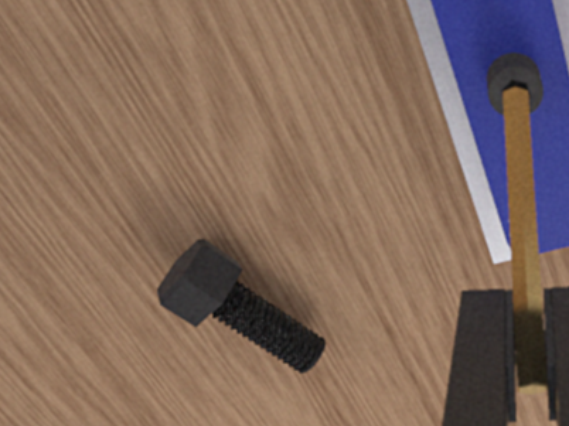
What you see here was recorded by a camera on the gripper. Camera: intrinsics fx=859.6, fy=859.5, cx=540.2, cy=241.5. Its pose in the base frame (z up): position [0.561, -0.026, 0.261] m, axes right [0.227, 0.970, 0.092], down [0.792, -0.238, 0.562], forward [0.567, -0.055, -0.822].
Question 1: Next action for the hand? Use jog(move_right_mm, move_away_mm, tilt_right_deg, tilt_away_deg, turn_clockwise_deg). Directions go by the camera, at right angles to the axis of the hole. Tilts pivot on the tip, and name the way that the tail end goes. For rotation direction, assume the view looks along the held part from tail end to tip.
jog(0.2, 1.8, 5, -28, -12)
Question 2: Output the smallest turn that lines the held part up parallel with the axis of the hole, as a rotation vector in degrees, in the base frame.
[-8, -27, 0]
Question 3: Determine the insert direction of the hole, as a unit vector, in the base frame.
[0.00, 0.00, -1.00]
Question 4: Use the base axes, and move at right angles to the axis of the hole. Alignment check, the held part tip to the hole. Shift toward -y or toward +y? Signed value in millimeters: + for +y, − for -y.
0.0
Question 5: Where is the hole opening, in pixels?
[515, 93]
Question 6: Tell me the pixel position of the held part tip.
[515, 94]
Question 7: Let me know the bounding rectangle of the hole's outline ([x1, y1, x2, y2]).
[502, 80, 529, 106]
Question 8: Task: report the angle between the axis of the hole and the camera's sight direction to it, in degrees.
25
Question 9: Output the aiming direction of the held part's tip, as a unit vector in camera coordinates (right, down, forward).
[-0.06, -0.88, 0.46]
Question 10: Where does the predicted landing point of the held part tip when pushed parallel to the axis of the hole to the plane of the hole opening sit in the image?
[514, 87]
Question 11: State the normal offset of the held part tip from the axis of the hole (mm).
1.8
